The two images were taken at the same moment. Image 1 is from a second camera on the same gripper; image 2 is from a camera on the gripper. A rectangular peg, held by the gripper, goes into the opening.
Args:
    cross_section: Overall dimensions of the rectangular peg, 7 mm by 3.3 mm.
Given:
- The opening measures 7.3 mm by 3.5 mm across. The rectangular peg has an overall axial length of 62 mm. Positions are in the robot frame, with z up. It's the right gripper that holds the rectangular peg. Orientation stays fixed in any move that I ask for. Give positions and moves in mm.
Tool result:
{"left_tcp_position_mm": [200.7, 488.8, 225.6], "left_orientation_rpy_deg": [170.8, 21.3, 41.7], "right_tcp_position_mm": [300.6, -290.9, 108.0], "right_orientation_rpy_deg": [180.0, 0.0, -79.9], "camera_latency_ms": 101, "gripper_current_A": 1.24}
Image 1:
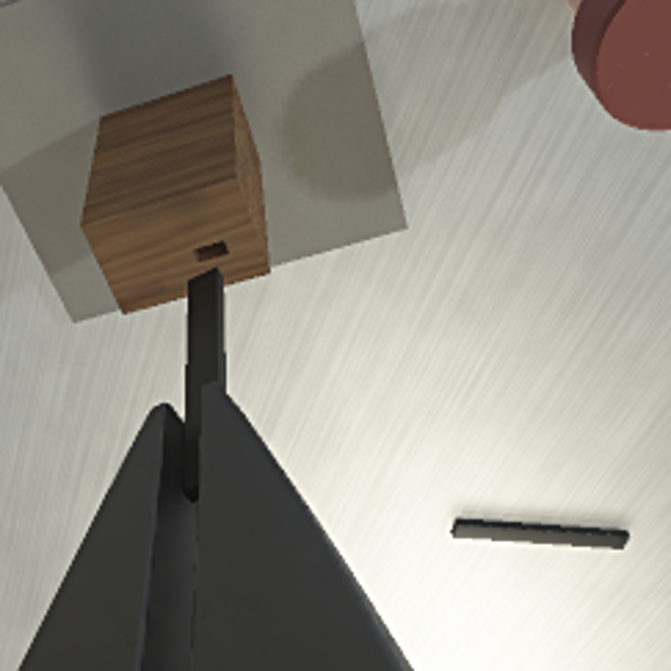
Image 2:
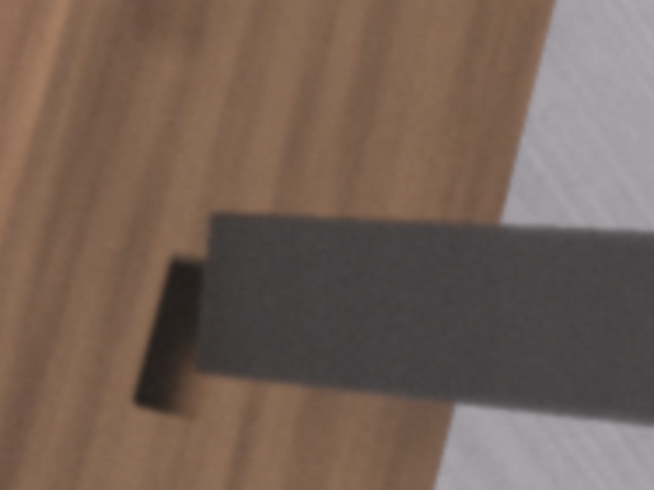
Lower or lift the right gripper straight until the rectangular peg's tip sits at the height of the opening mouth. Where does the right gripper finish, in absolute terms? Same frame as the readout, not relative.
[300.6, -290.9, 101.4]

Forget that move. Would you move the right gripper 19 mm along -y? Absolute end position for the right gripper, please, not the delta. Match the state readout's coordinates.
[300.6, -309.9, 108.0]
